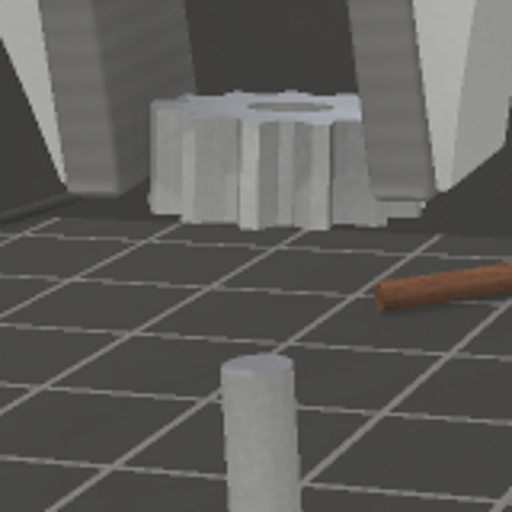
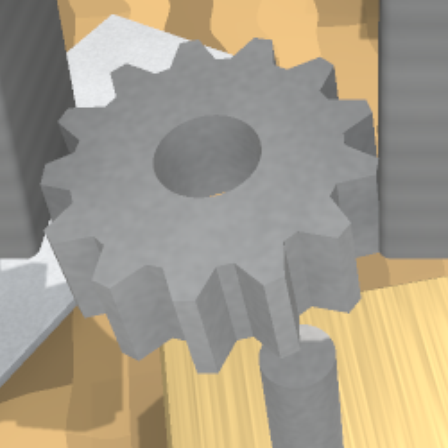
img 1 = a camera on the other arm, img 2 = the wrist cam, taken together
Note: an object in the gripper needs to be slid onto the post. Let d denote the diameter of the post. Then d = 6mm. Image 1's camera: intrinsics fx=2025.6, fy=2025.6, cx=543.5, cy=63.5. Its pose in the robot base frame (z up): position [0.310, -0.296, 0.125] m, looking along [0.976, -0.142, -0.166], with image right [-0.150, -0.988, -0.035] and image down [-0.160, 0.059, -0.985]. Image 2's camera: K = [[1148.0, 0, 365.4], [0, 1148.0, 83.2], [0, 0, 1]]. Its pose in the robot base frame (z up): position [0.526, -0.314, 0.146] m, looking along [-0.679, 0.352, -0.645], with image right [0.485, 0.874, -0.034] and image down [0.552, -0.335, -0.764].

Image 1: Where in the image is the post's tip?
(256, 365)

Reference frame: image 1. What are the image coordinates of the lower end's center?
(287, 206)

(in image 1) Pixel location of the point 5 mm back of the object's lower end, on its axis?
(289, 145)

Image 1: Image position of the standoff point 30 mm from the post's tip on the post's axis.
(235, 7)

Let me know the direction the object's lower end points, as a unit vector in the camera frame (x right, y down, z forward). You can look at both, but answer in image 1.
[-0.03, 1.00, 0.09]

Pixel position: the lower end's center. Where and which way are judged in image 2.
(227, 231)

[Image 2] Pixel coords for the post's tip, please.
(297, 355)

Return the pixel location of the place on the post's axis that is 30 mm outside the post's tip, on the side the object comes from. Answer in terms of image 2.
(261, 51)

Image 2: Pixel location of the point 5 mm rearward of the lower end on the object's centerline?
(215, 185)

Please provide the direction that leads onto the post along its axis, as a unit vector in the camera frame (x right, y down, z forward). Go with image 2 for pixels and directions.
[0.03, 0.76, 0.64]

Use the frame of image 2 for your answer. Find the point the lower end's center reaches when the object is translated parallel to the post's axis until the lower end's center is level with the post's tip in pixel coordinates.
(247, 352)

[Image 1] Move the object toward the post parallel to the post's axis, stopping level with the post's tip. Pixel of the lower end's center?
(297, 370)

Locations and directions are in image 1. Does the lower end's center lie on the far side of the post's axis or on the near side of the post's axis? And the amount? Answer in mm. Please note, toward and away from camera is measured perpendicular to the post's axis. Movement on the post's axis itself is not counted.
Near side, 2.2 mm

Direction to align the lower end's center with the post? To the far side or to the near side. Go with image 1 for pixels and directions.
Far side

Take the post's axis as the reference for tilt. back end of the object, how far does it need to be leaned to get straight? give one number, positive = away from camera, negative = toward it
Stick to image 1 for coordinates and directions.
-4°

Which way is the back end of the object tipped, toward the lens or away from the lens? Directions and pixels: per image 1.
Away from the lens

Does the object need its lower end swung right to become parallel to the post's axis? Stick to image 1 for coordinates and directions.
Yes

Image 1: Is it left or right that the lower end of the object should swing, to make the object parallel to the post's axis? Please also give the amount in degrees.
Right, 5 deg

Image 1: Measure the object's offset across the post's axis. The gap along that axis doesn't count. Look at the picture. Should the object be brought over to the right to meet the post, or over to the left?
left

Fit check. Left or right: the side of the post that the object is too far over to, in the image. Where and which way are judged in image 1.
Right
